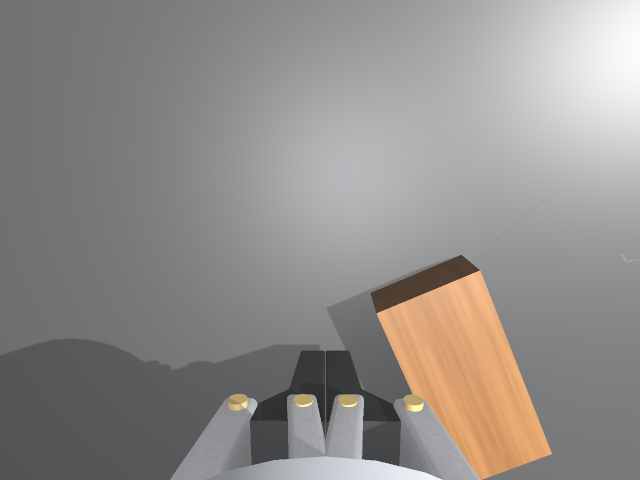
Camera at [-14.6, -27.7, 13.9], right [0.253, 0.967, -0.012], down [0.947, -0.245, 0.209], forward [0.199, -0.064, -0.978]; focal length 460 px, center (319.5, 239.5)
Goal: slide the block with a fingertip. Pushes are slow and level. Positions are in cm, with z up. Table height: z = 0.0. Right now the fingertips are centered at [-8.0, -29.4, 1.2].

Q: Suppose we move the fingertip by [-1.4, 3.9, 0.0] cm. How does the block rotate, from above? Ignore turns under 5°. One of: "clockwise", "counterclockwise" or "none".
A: clockwise

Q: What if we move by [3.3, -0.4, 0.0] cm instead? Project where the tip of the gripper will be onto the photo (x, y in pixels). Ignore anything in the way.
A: [338, 468]
